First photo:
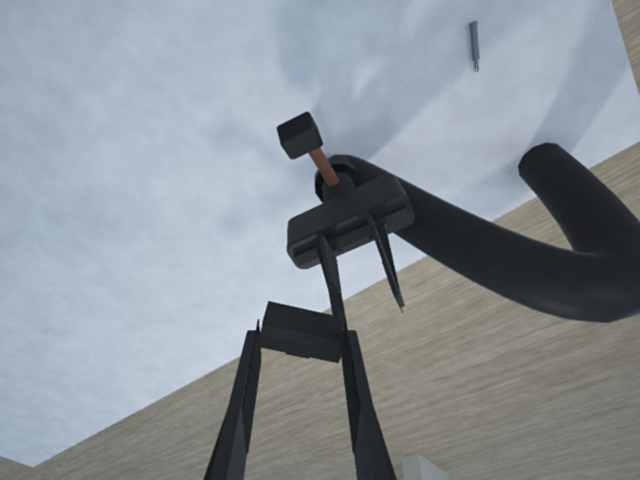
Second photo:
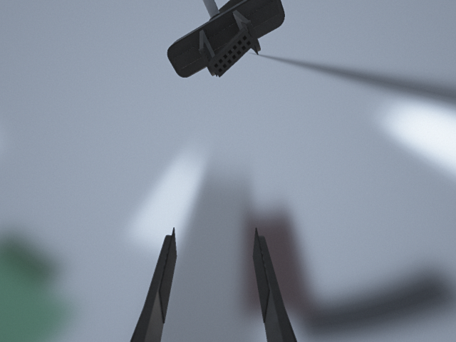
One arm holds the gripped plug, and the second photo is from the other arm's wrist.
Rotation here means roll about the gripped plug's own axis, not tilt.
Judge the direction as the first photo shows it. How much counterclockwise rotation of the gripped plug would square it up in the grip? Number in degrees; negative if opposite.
15

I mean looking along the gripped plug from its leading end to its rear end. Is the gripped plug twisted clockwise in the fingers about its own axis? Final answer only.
No
